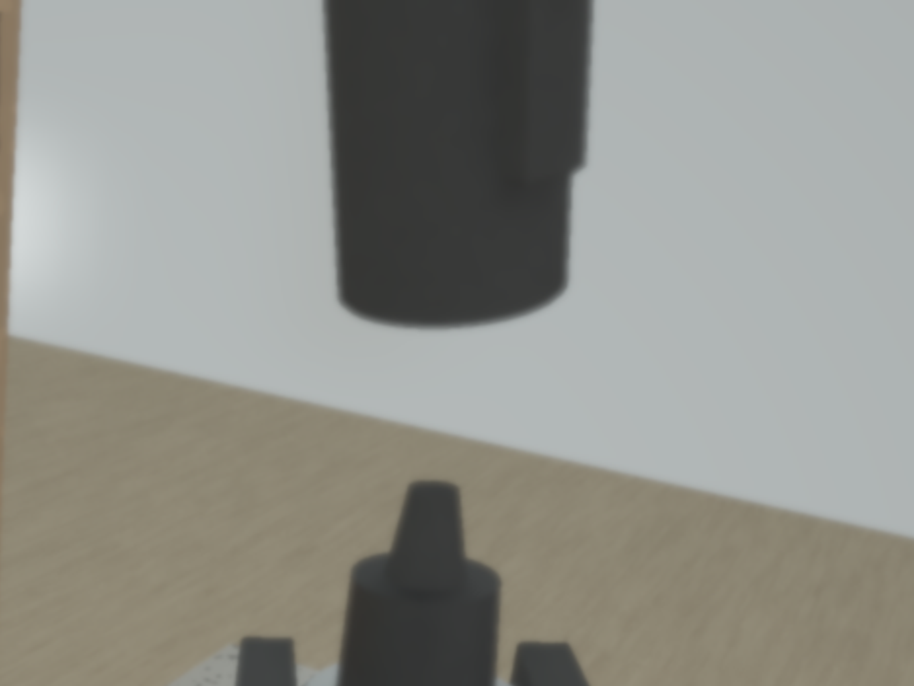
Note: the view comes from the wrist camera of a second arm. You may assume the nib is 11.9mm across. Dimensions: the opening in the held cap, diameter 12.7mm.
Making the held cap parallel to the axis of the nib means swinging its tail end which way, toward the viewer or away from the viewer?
Away
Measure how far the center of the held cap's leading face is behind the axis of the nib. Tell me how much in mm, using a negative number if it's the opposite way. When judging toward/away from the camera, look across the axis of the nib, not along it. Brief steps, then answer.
Leading end at (451, 291), nib at (433, 487)
Gap along the axis ≈ 12.9 mm
Pushed straight on, it lands at (433, 477)
Its miss has a component of 9.7 px away from the viewer
Scale that way ≈ 4.09 px/mm
Offset = 9.7 / 4.09 = 2.4 mm
Answer: 2.4
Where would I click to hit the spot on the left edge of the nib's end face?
(408, 485)
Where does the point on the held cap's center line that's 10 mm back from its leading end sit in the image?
(450, 135)
